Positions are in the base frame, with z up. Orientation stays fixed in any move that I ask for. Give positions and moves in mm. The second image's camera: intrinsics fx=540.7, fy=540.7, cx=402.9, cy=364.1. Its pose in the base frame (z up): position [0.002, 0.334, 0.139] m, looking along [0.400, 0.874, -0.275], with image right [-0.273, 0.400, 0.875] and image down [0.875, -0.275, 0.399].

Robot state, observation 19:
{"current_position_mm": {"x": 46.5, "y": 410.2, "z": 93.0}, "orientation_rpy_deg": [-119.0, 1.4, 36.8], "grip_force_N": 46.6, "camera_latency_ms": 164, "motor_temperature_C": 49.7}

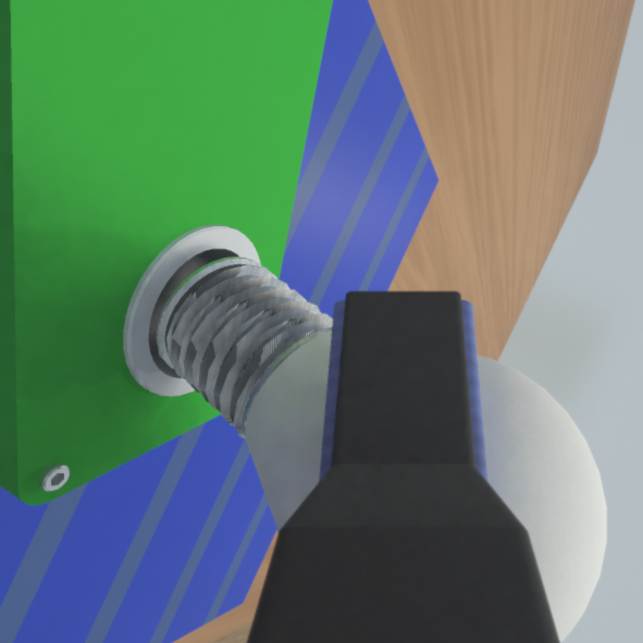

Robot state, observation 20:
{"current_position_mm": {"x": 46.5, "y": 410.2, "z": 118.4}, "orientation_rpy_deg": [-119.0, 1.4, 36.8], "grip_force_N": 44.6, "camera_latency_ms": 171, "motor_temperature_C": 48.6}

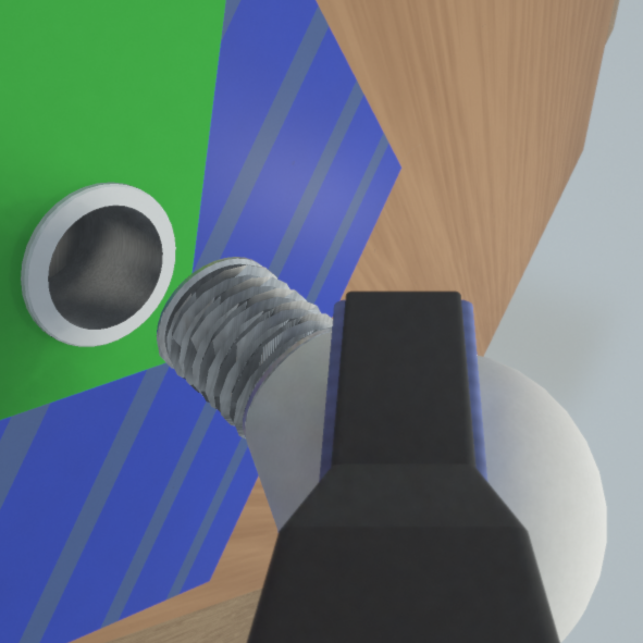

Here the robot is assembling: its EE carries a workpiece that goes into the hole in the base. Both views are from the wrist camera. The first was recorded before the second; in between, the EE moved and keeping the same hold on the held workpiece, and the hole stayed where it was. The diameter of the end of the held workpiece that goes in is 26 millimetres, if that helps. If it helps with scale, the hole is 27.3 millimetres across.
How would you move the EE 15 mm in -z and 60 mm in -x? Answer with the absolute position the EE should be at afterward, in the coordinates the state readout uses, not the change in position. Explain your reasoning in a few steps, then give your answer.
Now at {"x": 46.5, "y": 410.2, "z": 118.4}
Move by {"x": -60.0, "y": 0.0, "z": -15.0}
x: 46.5 - 60.0 = -13.5
y: 410.2 + 0.0 = 410.2
z: 118.4 - 15.0 = 103.4
Answer: {"x": -13.5, "y": 410.2, "z": 103.4}
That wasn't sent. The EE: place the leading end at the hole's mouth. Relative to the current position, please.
{"x": 2.3, "y": 1.7, "z": -29.4}
